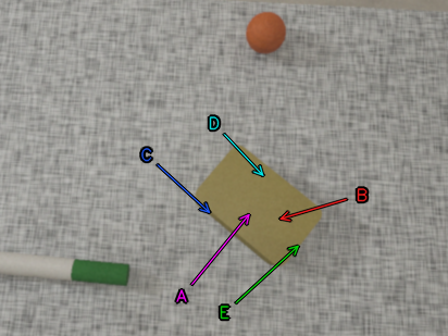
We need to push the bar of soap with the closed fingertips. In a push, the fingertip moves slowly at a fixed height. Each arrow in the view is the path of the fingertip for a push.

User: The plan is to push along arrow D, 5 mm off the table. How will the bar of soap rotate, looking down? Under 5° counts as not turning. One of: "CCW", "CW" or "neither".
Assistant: CW
